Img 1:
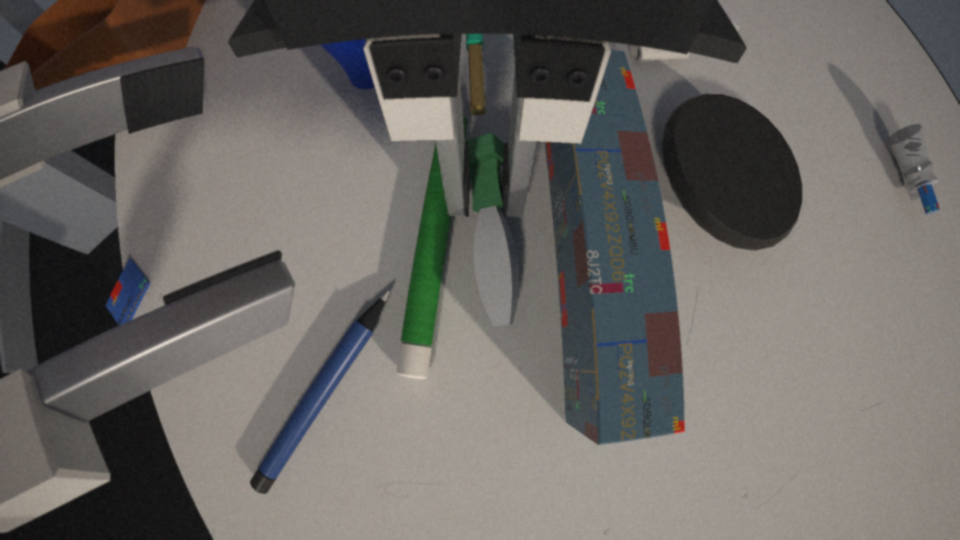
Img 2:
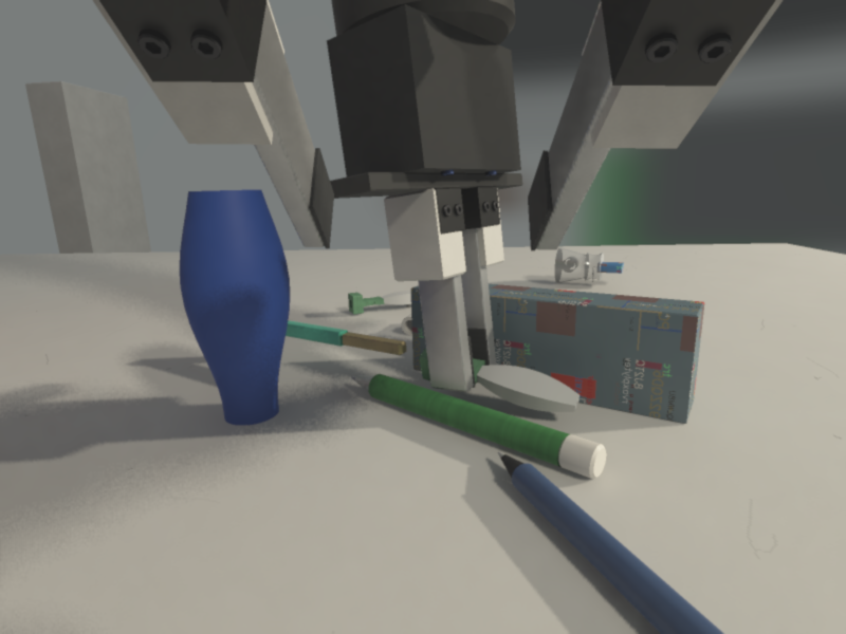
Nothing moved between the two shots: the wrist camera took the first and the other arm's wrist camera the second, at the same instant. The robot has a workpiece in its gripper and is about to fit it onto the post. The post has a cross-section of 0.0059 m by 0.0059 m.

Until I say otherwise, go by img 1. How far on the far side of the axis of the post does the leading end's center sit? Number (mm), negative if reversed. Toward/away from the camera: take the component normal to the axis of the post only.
2.7

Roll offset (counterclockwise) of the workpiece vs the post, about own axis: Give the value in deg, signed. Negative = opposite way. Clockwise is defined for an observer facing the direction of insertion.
24.7

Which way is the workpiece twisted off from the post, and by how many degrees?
Counterclockwise, 24.7°

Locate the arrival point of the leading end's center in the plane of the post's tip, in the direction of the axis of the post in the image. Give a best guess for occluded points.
[480, 117]

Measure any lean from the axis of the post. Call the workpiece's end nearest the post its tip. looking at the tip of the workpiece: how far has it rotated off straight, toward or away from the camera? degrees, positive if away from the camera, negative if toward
-8.6°

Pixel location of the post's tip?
[478, 113]

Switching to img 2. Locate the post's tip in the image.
[404, 348]

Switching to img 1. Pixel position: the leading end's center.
[481, 143]

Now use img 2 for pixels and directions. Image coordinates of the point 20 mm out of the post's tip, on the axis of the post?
[440, 355]

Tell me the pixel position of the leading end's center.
[428, 357]

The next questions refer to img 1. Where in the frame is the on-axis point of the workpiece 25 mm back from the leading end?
[489, 206]

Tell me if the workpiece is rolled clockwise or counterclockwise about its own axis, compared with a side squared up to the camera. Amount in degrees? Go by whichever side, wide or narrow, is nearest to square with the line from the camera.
21.4 degrees counterclockwise

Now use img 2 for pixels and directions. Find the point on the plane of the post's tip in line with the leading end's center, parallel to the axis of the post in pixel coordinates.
[405, 353]

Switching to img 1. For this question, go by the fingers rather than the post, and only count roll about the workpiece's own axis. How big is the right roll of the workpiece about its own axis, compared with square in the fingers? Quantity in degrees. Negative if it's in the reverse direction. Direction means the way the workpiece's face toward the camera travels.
-23.7

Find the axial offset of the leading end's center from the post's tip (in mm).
12.6

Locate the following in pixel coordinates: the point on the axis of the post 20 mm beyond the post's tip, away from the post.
[480, 156]

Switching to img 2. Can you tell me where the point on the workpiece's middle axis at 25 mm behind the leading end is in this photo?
[477, 372]
